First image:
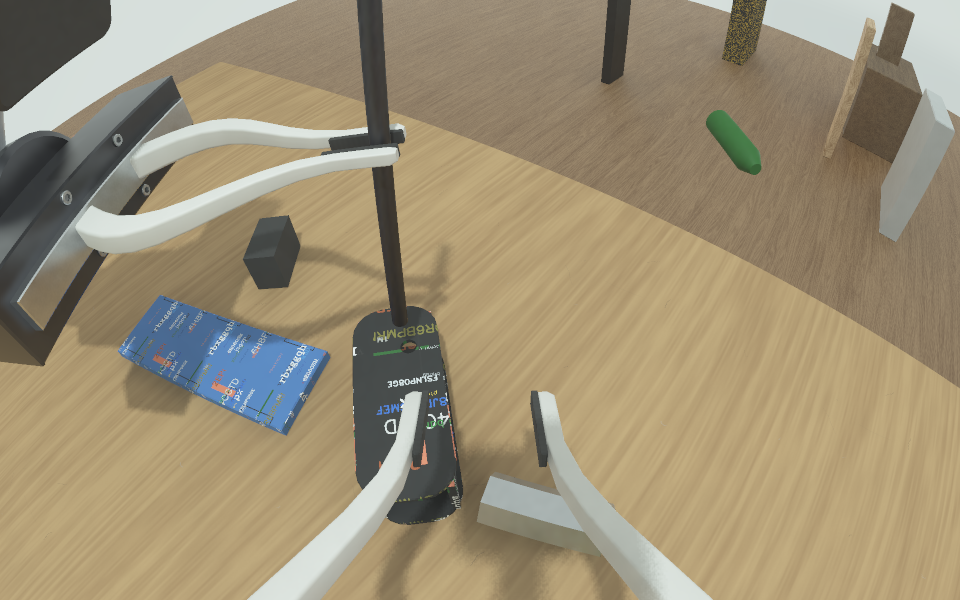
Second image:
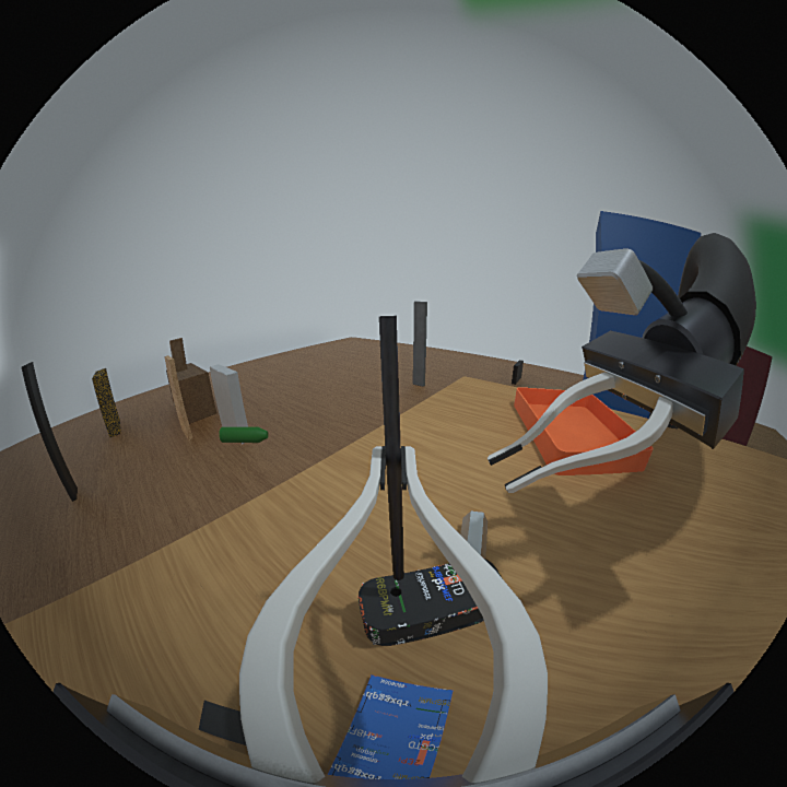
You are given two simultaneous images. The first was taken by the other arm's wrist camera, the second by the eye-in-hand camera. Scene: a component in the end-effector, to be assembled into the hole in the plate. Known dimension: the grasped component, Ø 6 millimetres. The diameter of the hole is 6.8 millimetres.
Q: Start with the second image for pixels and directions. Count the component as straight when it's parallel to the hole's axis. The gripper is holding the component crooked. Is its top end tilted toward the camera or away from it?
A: away
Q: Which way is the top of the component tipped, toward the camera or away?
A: away
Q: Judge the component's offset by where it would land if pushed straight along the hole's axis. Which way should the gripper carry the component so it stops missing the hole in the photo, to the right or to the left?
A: It should carry it to the left.
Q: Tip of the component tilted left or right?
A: Right
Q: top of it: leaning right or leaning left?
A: left
